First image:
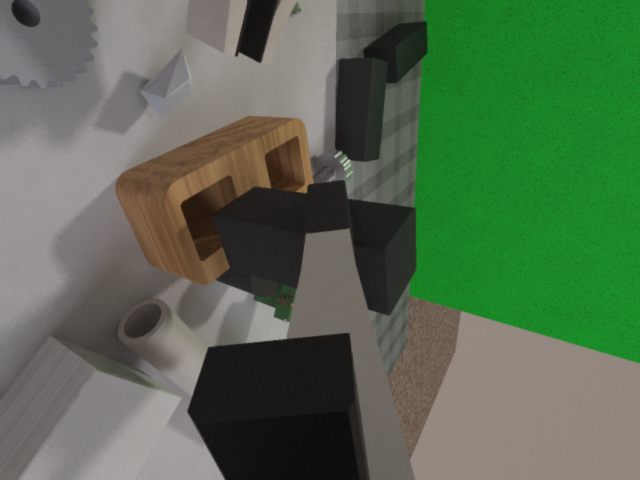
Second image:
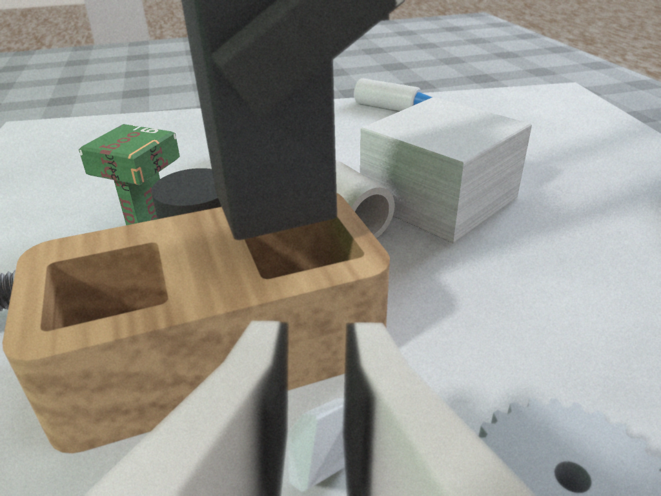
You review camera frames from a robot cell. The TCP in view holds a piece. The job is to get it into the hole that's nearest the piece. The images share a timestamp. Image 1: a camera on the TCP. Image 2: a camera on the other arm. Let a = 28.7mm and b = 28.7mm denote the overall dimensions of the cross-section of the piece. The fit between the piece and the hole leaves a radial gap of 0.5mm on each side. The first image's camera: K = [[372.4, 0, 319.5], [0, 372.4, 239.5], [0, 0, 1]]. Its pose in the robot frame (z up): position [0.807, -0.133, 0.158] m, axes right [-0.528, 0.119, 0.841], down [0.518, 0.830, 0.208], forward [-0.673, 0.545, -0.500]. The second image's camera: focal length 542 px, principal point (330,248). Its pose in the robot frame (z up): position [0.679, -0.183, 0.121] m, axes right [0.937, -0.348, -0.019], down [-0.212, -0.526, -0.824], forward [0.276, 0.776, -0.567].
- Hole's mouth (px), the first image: (216,217)
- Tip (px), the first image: (243,227)
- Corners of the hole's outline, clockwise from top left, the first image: (179,203), (230,173), (245,229), (201,263)
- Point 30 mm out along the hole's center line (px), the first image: (267,231)
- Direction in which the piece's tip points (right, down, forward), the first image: [-0.85, -0.17, 0.50]
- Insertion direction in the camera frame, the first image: [-0.84, -0.21, 0.50]
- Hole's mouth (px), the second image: (299,239)
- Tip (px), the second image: (274,202)
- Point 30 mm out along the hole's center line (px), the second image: (293,143)
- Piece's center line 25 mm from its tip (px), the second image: (265,120)
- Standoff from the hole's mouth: 0.0103 m
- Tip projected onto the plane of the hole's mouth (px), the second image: (276,233)
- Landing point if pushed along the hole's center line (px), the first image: (227,223)
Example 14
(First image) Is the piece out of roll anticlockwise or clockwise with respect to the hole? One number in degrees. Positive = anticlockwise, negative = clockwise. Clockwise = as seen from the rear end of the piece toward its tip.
0
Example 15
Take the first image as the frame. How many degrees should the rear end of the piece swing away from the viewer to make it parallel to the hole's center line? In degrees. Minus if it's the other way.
0
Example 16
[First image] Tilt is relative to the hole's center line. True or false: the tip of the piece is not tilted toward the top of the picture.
True
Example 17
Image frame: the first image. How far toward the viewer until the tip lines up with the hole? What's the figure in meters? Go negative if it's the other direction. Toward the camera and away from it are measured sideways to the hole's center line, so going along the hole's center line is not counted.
+0.0077
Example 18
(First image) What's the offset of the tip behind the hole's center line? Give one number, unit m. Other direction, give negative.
+0.0077
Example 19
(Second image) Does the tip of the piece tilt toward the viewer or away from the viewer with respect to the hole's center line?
Away
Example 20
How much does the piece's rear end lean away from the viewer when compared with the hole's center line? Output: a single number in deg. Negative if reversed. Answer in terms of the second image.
-2
